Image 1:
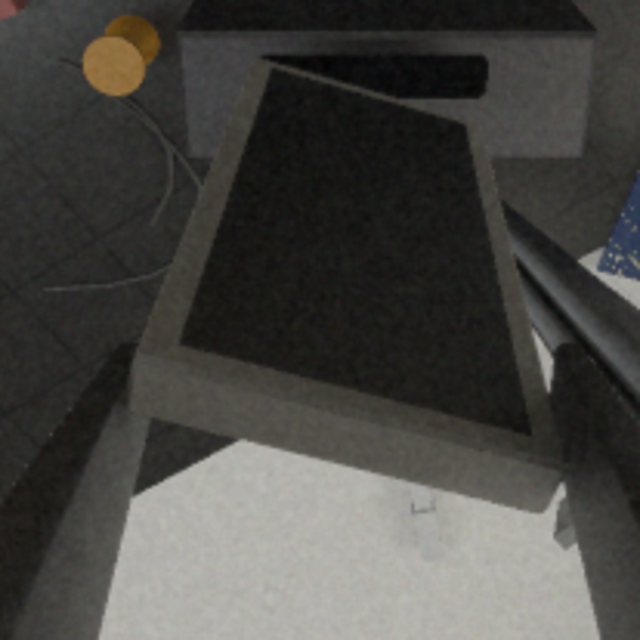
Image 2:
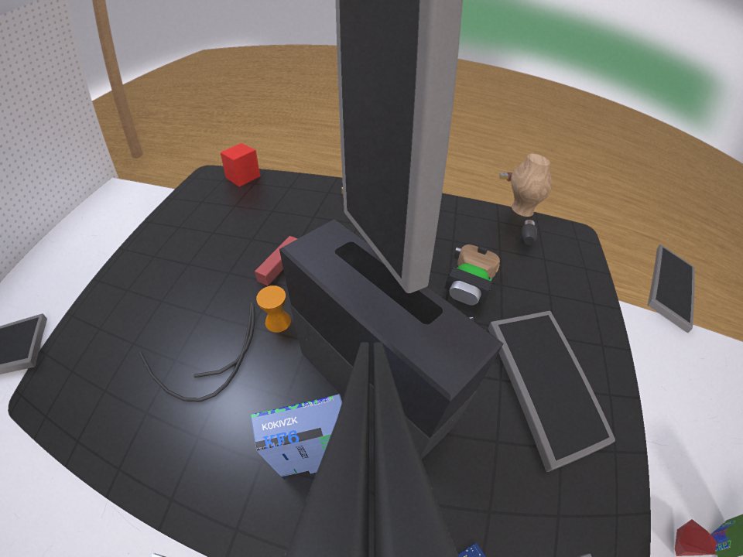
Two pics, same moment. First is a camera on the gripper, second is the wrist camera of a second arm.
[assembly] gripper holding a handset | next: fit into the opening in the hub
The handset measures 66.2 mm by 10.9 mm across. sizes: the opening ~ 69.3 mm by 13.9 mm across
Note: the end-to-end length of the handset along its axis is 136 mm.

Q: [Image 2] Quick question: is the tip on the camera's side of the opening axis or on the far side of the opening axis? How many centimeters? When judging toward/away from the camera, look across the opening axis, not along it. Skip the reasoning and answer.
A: far side, 0.10 cm
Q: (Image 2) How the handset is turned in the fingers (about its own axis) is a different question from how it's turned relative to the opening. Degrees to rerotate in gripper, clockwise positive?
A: -17°
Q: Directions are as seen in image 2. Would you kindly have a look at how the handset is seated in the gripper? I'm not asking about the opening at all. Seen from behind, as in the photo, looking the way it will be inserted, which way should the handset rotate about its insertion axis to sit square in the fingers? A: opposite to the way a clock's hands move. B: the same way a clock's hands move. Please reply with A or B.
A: A
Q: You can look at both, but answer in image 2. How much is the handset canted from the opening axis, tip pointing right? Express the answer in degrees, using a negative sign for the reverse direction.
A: 1
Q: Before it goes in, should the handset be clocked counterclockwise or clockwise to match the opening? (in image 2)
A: counterclockwise
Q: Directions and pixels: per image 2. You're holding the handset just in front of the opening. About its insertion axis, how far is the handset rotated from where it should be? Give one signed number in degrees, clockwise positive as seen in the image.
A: +17°
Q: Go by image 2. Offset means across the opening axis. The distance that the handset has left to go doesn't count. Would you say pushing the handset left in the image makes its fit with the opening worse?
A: Yes
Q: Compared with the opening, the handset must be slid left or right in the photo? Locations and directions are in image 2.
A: Right
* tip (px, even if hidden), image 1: (364, 107)
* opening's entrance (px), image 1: (372, 76)
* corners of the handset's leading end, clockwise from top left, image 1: (257, 60), (478, 124), (467, 152), (249, 89)
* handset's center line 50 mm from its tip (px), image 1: (360, 184)
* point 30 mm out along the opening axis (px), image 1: (375, 113)
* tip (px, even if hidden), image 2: (381, 245)
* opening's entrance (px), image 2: (385, 278)
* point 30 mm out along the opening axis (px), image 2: (388, 234)
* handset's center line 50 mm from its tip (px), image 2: (383, 149)
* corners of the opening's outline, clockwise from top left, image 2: (332, 251), (351, 240), (445, 310), (426, 326)
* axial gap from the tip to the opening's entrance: 2.19 cm
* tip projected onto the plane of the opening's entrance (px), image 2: (379, 277)
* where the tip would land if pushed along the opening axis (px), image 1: (363, 80)
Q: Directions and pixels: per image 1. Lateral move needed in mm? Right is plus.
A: 3.0 mm
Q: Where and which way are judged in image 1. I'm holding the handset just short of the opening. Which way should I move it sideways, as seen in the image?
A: Right.
